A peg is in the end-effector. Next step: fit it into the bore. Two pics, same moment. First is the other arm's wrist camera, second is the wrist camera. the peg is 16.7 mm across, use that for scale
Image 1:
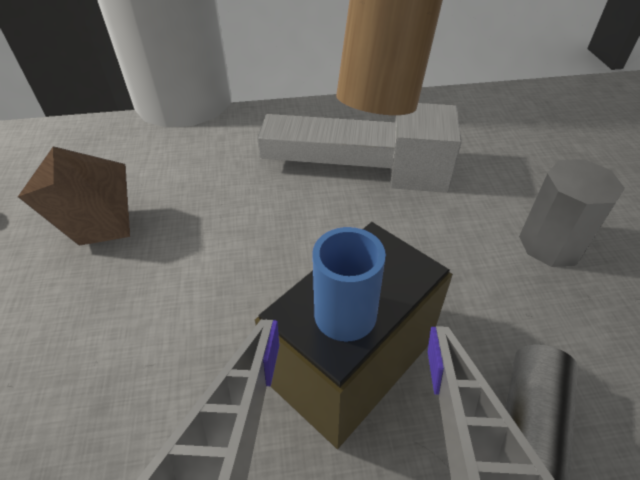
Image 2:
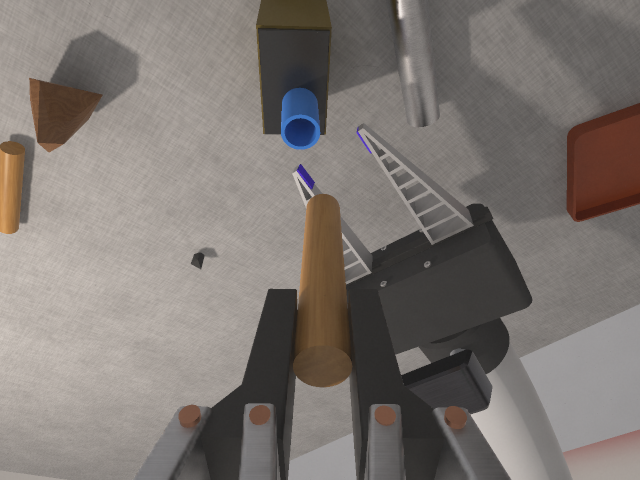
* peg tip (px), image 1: (376, 100)
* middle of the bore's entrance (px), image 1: (348, 253)
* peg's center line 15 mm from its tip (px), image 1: (391, 21)
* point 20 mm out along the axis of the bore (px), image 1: (351, 207)
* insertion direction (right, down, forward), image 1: [0.00, 0.67, 0.74]
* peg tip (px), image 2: (323, 209)
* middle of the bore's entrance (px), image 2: (300, 132)
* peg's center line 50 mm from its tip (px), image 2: (322, 265)
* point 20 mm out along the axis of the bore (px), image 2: (301, 151)
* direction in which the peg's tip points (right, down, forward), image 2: [0.01, -0.49, 0.87]
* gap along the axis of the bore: 61.2 mm
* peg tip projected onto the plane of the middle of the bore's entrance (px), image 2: (317, 142)
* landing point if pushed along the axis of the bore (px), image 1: (360, 283)
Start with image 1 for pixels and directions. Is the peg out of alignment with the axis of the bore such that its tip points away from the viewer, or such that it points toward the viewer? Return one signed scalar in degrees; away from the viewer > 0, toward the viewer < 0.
-14
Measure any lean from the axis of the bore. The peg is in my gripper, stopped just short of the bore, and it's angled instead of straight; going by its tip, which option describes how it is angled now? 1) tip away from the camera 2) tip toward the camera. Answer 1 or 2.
2
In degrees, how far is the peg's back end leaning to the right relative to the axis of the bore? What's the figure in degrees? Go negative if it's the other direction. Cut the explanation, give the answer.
6
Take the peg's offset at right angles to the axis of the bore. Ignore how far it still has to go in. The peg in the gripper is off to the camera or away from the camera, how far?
To the camera, 11.7 mm.
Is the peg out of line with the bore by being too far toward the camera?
Yes
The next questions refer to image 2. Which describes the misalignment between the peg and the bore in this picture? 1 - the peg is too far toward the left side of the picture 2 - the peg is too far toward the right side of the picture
2
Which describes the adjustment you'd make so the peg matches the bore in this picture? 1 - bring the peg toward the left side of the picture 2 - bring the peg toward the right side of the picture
1
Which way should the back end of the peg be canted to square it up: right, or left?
It should be canted right.
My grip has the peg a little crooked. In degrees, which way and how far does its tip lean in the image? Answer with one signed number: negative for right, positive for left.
-3°
